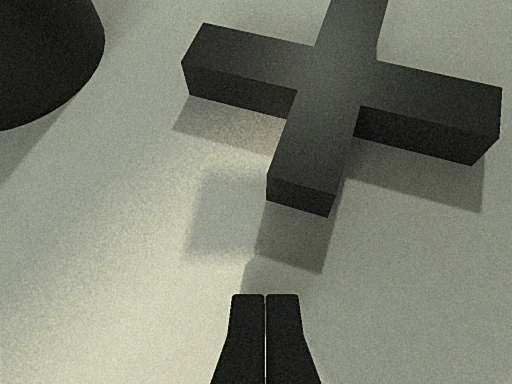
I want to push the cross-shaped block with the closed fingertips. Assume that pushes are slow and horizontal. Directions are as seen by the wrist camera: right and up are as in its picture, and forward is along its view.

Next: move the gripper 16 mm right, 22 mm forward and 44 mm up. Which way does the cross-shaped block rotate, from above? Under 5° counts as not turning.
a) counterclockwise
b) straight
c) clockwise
b

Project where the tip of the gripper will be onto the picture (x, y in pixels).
(309, 155)

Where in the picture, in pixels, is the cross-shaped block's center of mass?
(332, 91)

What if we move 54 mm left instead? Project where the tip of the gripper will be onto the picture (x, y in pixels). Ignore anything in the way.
(72, 306)

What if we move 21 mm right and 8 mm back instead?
(346, 314)
